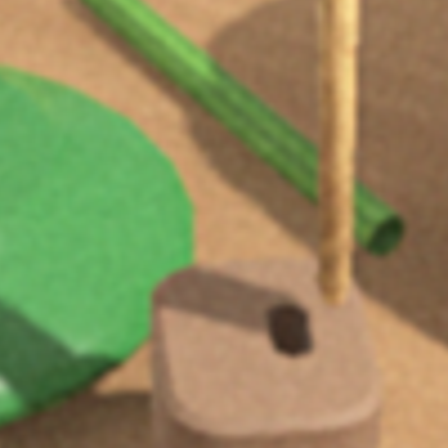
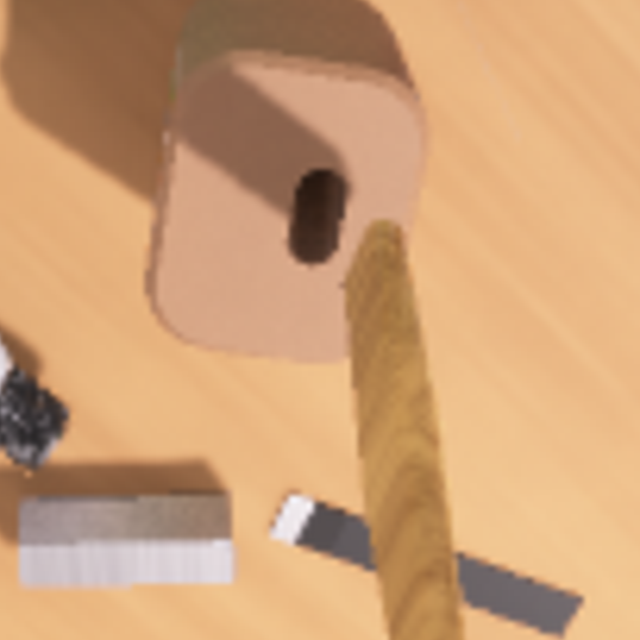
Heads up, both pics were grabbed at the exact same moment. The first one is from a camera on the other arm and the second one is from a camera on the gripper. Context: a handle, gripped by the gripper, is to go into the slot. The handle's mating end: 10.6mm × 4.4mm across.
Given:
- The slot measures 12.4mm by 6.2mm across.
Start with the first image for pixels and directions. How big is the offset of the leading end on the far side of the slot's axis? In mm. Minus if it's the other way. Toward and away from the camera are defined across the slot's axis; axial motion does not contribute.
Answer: +0.8

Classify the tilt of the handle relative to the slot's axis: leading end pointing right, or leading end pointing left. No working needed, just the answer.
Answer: Right

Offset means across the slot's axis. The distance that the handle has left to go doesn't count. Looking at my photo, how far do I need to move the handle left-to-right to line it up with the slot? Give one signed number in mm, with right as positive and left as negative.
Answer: -5.8 mm

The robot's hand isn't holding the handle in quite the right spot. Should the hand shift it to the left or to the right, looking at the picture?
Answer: It should shift it to the left.

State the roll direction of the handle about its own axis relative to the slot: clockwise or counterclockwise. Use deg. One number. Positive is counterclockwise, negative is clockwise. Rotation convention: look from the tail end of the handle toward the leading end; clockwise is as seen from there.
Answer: -10

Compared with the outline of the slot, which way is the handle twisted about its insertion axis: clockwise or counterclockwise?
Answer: It's twisted clockwise.

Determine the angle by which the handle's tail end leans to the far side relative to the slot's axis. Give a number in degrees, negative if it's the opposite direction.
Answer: 0
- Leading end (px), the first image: [333, 293]
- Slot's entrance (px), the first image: [289, 330]
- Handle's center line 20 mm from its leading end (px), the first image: [335, 170]
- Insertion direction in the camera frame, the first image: [-0.04, 0.70, 0.72]
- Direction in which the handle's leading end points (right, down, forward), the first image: [-0.01, 0.69, 0.72]
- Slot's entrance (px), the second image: [317, 217]
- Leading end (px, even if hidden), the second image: [371, 247]
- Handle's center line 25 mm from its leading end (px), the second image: [385, 348]
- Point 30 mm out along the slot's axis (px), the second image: [334, 333]
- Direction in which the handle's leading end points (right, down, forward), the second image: [0.04, -0.35, 0.94]
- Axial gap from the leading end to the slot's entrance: 6.1 mm
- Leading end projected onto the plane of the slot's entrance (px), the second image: [366, 226]
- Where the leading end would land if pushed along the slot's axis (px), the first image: [331, 328]
